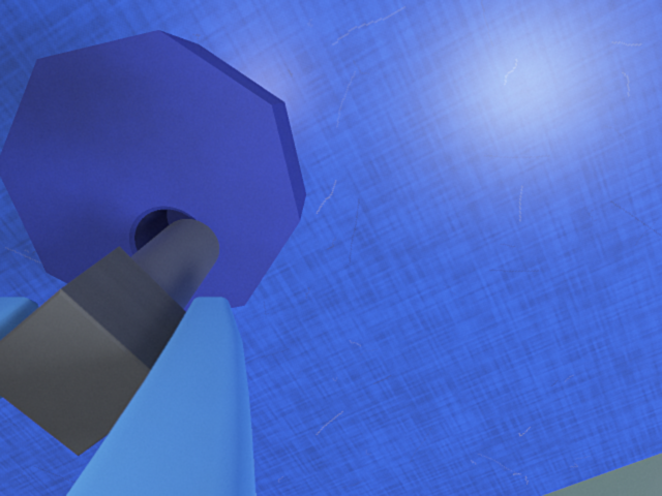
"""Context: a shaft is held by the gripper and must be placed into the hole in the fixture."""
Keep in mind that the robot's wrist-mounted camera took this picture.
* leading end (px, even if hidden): (191, 245)
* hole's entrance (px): (168, 244)
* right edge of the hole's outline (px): (204, 244)
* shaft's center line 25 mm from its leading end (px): (167, 272)
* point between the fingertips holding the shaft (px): (120, 327)
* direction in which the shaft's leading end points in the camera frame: [0.00, -0.34, 0.94]
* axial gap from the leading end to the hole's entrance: 0.1 mm
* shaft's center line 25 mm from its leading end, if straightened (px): (167, 272)
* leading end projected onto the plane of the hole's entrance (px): (192, 245)
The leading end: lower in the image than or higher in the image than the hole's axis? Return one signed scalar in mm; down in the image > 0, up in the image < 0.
+0.2
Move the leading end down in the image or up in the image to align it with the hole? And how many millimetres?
0.2 mm up
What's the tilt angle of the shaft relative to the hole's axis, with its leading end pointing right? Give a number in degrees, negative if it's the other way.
0
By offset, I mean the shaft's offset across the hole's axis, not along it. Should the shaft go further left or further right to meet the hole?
left
